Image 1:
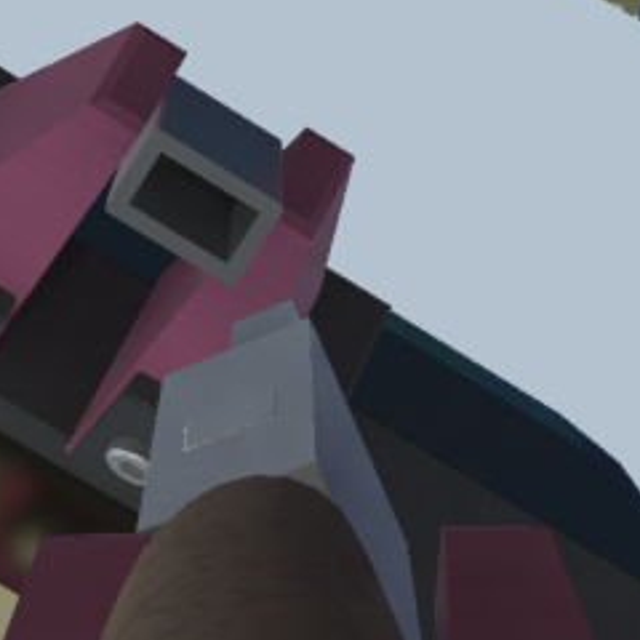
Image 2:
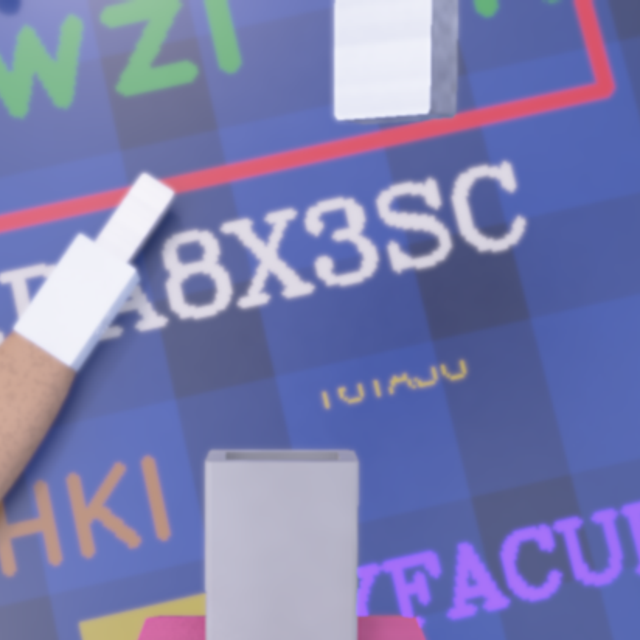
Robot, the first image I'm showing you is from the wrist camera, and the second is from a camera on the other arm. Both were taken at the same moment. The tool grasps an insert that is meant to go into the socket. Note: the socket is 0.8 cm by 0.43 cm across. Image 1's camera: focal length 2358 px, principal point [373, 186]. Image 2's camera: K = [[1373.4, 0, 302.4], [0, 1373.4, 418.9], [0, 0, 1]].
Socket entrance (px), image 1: [194, 208]
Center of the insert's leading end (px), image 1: [286, 365]
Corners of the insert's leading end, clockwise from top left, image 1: [232, 321], [291, 297], [339, 409], [281, 432]
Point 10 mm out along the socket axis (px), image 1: [188, 241]
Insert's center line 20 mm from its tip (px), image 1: [286, 475]
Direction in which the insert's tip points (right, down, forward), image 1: [-0.04, -0.21, 0.98]
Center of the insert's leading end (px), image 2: [395, 119]
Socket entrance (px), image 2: [281, 455]
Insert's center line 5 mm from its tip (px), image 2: [395, 44]
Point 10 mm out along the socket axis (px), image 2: [282, 312]
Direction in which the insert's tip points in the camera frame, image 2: [0.00, 0.99, 0.10]
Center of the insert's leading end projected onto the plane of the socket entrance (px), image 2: [391, 456]
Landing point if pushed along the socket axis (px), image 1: [285, 271]
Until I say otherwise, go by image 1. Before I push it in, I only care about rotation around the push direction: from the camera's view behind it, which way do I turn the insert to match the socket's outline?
Counterclockwise
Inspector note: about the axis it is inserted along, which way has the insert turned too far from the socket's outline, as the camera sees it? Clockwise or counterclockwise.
clockwise
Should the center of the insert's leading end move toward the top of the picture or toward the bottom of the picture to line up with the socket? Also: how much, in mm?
4.5 mm up
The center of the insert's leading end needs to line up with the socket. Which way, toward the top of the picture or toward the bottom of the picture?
Up
